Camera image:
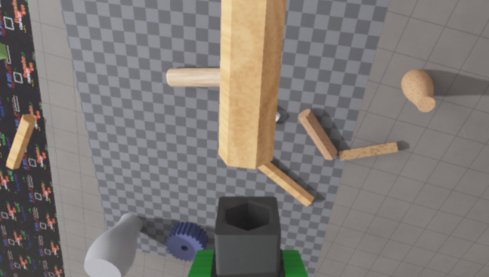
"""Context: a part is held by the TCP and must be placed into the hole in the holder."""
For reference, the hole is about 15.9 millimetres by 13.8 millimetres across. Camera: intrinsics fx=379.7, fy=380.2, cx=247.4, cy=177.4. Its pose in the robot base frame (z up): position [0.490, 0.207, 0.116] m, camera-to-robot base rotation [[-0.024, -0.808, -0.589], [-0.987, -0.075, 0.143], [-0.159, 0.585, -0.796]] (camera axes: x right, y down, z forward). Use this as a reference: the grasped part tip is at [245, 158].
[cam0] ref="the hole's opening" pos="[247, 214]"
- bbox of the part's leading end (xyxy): [219, 148, 270, 169]
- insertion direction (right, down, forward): [0.00, 0.89, 0.46]
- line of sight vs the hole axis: 57°
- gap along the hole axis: 22.5 mm
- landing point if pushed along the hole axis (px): [245, 228]
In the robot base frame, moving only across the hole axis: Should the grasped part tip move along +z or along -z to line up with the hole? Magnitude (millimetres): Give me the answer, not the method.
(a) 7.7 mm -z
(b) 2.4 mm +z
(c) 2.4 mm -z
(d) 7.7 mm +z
a
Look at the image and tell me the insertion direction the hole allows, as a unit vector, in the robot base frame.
[-0.99, 0.00, 0.15]
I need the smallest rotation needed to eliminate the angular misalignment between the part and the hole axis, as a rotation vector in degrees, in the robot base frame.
[0, -1, 3]
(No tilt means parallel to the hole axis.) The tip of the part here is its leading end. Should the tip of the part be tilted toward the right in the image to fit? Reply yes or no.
yes
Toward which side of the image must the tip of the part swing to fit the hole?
Right
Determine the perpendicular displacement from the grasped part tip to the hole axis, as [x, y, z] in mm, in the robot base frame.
[-1.1, 0.6, -7.7]
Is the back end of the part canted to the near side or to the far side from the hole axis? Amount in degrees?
far side, 1°
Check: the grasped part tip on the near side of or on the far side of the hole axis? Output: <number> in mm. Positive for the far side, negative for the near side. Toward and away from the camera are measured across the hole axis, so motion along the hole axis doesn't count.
-7.7
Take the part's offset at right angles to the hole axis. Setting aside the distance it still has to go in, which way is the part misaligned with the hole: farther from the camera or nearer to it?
Nearer
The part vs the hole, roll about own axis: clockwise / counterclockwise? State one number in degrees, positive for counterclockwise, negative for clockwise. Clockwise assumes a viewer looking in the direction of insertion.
21
